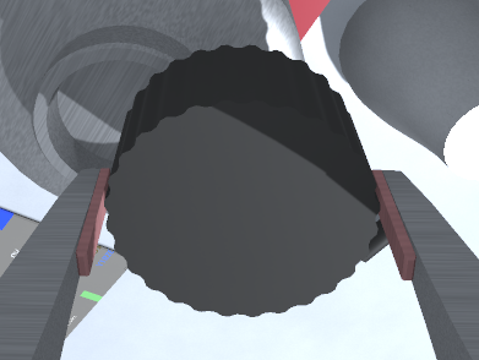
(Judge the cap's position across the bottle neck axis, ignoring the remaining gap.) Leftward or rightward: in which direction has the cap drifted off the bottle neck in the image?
Rightward
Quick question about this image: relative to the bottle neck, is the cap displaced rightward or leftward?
It's displaced rightward.
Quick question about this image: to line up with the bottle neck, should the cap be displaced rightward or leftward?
It should be displaced leftward.
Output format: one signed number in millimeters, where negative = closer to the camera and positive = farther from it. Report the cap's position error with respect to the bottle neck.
-3.1
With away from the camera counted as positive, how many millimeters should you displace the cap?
3.1 mm
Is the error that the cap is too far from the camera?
No
